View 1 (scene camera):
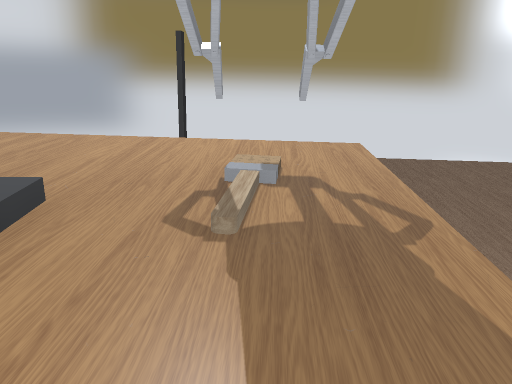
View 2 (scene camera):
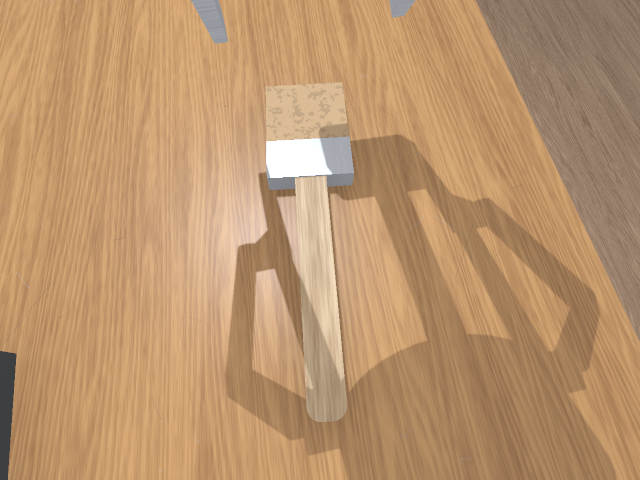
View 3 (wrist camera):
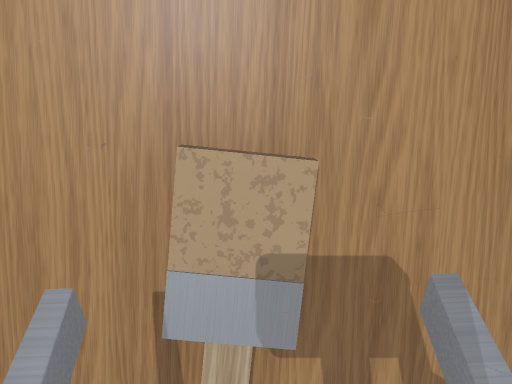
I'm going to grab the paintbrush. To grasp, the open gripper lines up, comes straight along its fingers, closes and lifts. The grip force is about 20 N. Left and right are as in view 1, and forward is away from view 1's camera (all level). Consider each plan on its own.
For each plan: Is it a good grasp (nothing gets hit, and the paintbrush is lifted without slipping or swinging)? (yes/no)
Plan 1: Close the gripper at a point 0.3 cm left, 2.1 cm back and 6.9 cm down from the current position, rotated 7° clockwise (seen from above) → yes
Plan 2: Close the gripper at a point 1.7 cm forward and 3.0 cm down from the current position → no
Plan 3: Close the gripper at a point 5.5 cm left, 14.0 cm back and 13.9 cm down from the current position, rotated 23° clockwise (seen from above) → no
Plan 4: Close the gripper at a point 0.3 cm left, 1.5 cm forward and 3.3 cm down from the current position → no
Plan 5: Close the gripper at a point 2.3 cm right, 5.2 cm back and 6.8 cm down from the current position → no
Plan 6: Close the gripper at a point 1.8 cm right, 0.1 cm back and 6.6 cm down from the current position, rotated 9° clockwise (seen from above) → no
